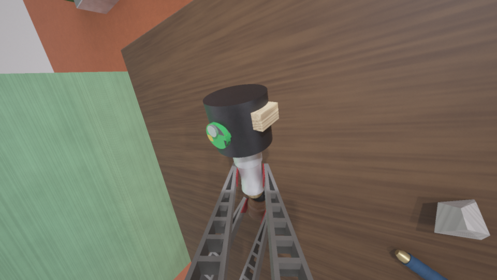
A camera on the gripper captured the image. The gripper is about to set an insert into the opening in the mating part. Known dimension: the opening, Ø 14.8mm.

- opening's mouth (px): (259, 194)
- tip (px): (255, 192)
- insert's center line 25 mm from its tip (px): (250, 169)
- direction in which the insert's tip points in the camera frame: [0.16, 0.84, 0.51]
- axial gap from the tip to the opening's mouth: 18 mm
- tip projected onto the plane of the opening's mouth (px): (254, 206)
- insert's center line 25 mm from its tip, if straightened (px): (255, 170)
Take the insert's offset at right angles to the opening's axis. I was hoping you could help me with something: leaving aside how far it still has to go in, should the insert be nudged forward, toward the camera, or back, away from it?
back
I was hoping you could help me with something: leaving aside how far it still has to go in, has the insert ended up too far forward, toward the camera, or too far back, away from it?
forward
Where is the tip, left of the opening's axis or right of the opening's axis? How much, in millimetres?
4 mm left
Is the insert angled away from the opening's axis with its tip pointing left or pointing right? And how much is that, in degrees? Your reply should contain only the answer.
9° right
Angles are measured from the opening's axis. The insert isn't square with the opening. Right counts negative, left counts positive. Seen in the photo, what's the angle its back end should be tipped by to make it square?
-9°
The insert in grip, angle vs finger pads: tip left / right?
right
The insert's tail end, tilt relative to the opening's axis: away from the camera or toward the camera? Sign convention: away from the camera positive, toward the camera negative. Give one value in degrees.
0
